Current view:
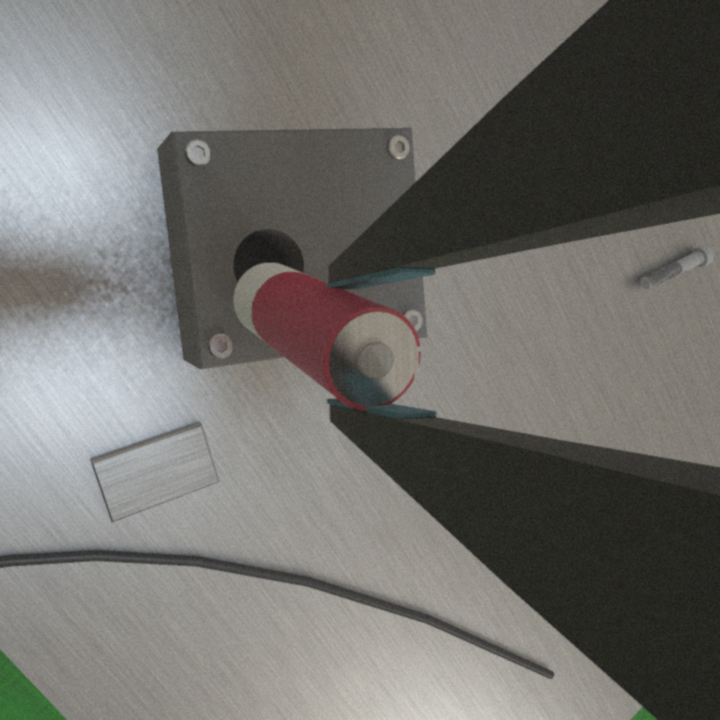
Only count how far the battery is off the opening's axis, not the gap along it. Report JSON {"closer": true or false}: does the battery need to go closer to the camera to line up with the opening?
{"closer": false}
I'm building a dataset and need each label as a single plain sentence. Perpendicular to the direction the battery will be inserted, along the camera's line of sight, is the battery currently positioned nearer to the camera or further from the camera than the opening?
It is positioned nearer to the camera.
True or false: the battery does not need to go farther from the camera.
False
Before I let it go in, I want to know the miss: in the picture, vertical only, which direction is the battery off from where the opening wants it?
Down
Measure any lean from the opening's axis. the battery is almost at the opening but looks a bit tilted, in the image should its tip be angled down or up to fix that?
its tip should be angled down.
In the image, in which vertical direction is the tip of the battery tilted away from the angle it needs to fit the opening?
Up
